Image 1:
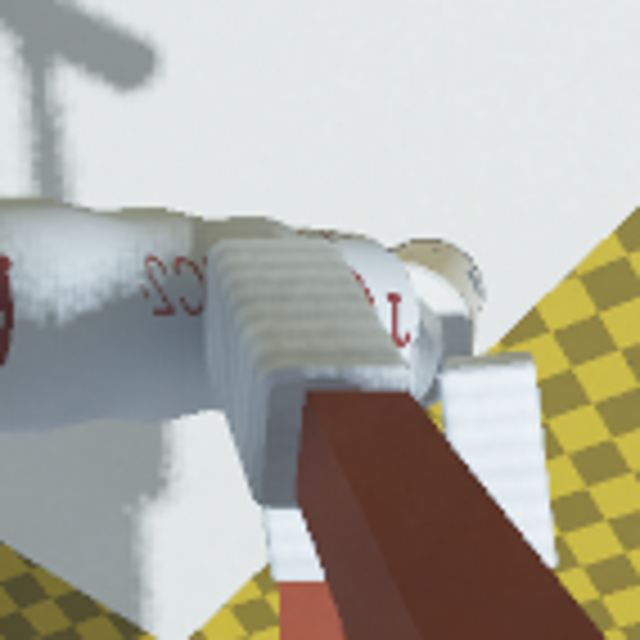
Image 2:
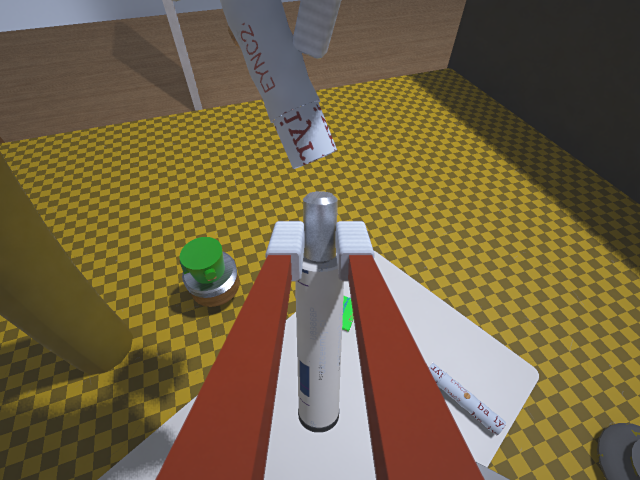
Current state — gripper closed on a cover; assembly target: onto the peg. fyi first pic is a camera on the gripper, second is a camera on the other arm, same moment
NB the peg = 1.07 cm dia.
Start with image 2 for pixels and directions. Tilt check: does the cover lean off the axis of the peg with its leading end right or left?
right
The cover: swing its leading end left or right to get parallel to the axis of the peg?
left
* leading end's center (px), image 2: (315, 159)
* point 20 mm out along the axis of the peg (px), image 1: (357, 387)
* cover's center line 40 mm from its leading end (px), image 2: (259, 24)
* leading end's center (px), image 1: (342, 315)
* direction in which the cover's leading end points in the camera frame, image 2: [0.39, 0.89, 0.25]
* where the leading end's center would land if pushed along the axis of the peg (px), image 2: (315, 190)
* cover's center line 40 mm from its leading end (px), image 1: (50, 314)
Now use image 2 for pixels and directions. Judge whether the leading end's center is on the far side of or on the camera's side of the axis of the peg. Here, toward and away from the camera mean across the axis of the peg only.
far side
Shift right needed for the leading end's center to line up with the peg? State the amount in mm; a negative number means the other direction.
1.7
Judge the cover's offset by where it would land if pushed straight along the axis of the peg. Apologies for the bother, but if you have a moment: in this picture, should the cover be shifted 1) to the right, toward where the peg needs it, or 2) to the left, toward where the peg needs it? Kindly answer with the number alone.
1
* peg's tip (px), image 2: (320, 194)
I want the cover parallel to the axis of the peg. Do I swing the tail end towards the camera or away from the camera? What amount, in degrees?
towards, 7°
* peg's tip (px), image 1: (376, 360)
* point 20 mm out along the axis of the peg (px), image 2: (320, 125)
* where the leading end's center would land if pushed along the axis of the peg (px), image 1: (352, 307)
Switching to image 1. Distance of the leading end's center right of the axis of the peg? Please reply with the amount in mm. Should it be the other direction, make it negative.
-2.4
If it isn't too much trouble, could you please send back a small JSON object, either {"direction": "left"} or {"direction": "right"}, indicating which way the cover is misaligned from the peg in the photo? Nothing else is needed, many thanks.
{"direction": "left"}
